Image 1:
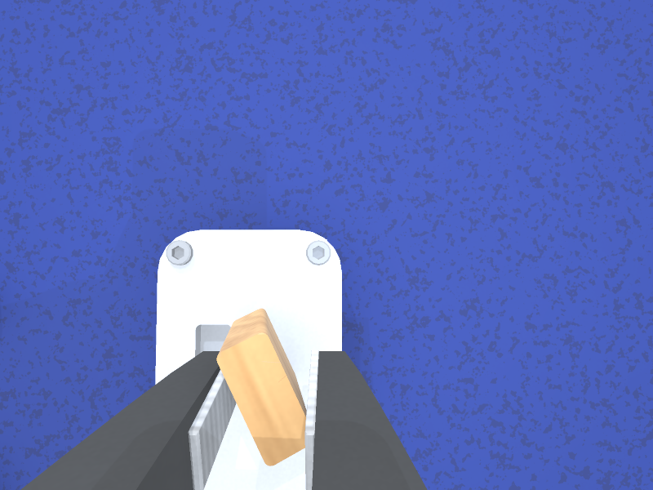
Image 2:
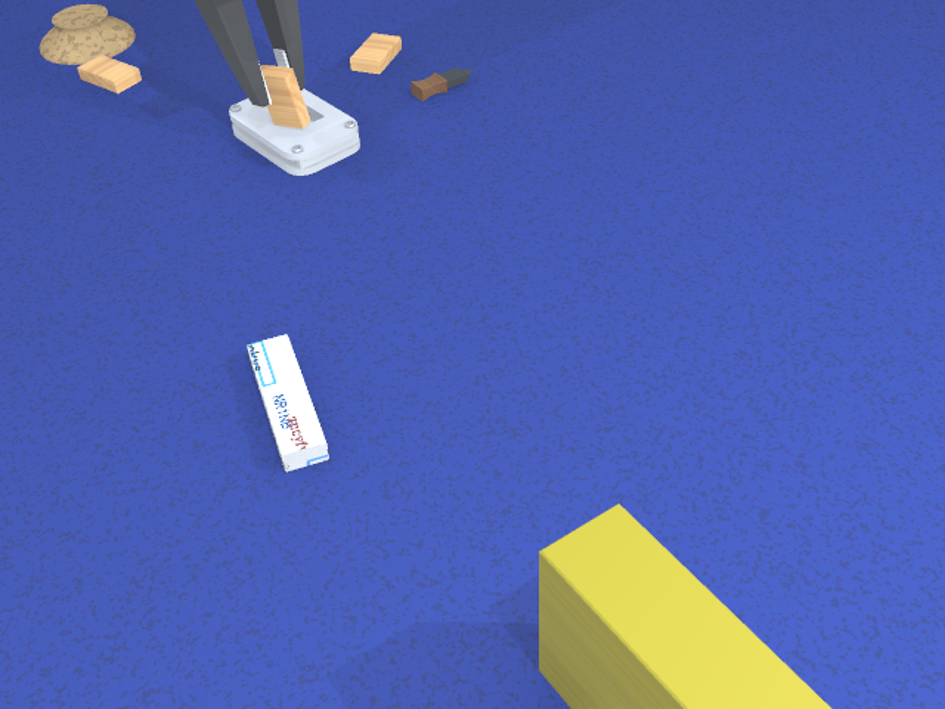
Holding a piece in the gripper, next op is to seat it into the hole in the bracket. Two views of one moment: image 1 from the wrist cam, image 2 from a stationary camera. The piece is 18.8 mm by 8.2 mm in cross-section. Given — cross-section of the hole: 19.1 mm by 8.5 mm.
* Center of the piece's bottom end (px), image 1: (264, 350)
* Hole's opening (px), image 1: (213, 365)
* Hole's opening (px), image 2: (307, 113)
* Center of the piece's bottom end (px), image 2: (292, 122)
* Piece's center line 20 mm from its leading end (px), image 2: (280, 90)
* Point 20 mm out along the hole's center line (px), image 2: (302, 78)
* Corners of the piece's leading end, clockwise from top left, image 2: (280, 115), (311, 119), (303, 129), (272, 124)
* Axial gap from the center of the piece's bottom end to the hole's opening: 1 mm
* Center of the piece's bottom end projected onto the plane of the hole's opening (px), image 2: (292, 124)
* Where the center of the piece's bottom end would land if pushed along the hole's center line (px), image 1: (265, 349)
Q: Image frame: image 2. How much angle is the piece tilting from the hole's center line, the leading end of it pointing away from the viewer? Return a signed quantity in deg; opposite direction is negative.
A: 5
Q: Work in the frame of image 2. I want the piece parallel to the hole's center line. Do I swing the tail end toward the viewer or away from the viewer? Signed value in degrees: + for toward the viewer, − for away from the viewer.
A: -5
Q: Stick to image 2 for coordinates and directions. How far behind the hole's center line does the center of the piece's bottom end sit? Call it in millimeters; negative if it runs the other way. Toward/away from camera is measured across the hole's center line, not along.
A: -9
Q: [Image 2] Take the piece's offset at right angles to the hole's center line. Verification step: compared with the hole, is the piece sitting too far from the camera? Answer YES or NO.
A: NO
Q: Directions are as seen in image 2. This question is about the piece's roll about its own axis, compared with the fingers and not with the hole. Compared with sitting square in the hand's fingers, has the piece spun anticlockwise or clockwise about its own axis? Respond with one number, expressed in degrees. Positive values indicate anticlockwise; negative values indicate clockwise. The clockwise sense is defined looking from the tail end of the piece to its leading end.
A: 25
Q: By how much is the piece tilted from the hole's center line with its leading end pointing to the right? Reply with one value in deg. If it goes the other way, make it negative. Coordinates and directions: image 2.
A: 8
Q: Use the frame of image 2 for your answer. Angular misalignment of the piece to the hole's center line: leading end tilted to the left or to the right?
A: Right
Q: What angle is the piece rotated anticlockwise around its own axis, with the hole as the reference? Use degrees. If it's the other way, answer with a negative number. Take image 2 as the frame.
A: 25
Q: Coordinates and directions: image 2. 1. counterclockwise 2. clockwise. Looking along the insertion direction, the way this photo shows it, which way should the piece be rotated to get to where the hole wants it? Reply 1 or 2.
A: 2
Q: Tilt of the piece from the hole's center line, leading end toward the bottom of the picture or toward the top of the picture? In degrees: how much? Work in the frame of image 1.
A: 0 deg
